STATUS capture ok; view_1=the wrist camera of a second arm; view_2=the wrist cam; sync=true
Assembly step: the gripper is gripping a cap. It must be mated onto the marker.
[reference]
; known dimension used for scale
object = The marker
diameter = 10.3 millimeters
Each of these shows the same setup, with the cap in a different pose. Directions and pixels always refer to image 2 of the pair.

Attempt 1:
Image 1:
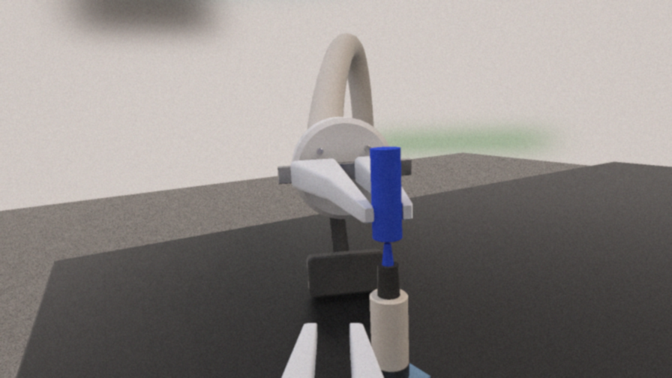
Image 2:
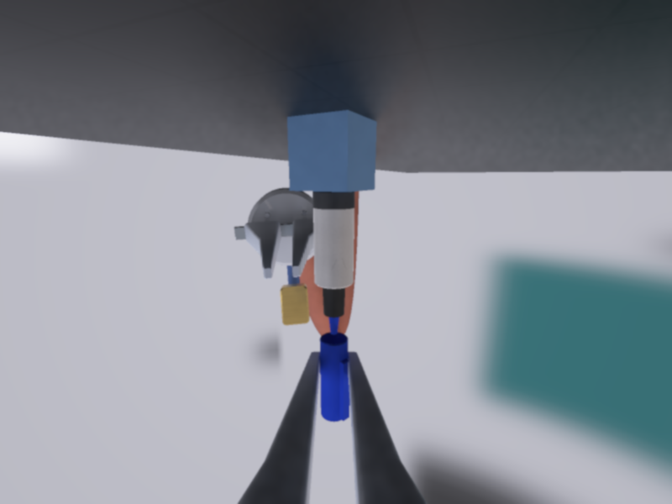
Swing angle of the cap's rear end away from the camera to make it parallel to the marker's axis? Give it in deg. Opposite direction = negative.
0
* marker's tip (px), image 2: (333, 332)
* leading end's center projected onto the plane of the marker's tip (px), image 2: (333, 332)

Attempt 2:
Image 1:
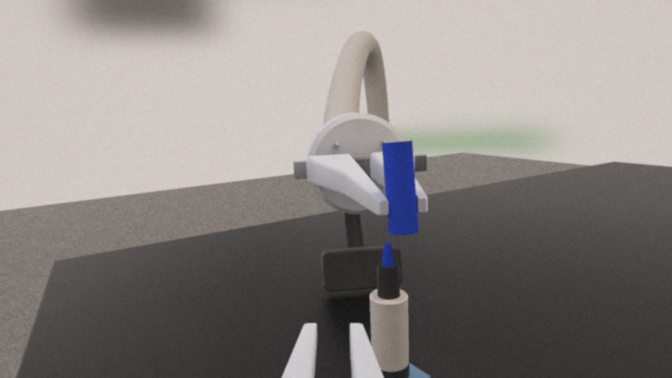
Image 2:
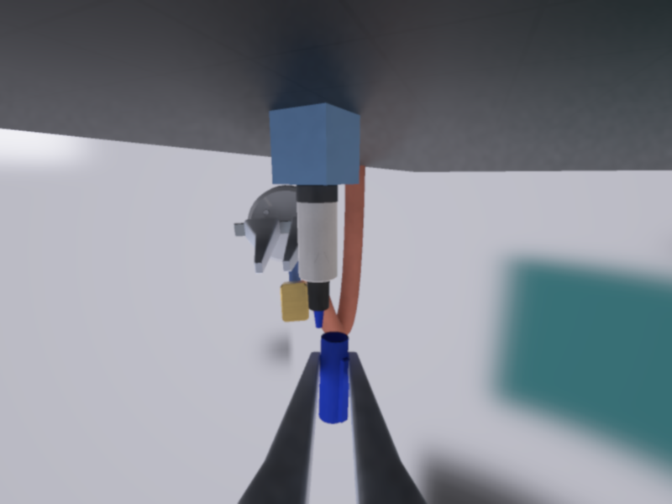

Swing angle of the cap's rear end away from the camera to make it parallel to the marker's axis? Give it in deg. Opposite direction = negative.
5
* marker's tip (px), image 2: (319, 326)
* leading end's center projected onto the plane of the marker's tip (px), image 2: (334, 326)

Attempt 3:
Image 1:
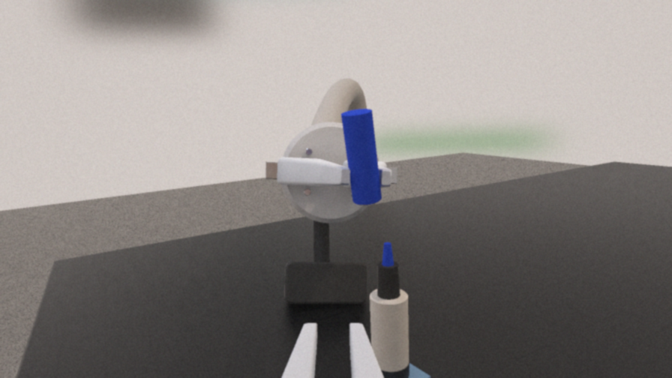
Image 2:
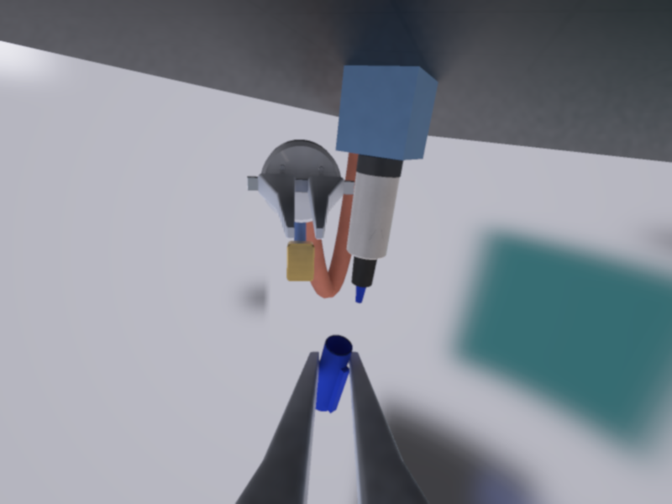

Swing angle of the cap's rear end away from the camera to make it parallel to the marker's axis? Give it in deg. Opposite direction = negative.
-7
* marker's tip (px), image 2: (358, 301)
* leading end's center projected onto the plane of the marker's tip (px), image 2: (343, 309)

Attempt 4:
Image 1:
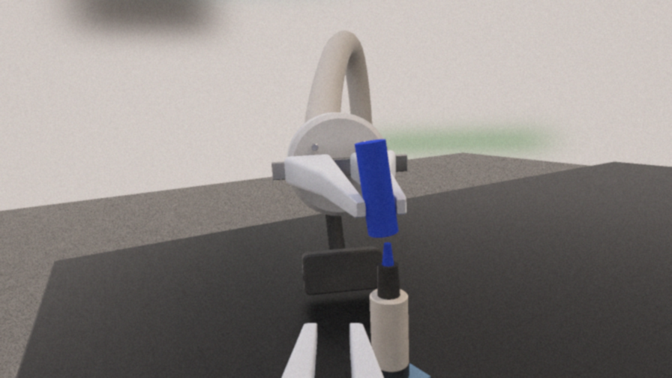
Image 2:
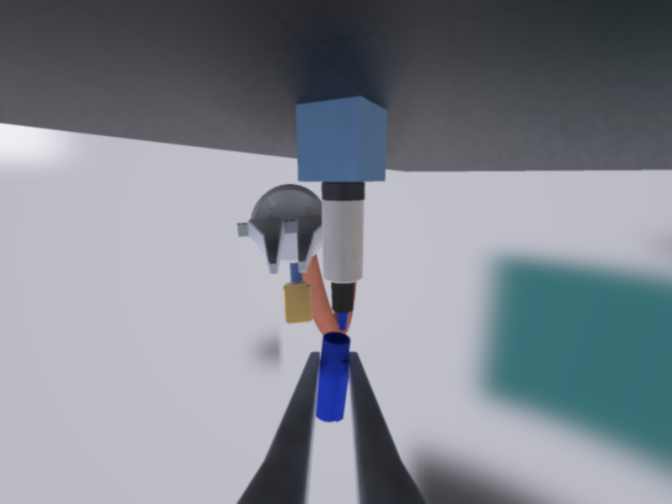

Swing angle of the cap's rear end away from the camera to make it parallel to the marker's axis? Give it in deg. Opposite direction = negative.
2
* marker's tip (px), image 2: (342, 329)
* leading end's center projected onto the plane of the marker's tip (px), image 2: (336, 325)
